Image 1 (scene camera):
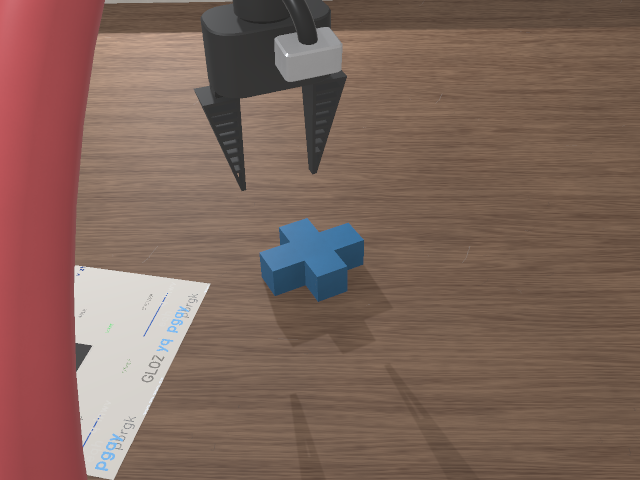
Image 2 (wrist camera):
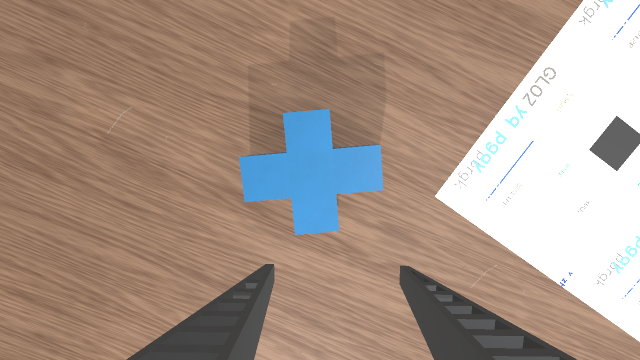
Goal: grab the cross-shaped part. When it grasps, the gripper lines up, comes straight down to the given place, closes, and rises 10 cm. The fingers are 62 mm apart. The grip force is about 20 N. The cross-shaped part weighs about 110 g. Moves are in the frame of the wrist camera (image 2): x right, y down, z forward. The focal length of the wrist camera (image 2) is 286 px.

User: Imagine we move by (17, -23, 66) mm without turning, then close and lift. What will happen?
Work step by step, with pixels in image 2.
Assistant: Open fingertips: (313, 211) and (398, 212)
Their height above the table: 9 mm
Way in: a finger hits the cross-shaped part at (306, 212).
Answer: A finger hits the cross-shaped part on the way in.
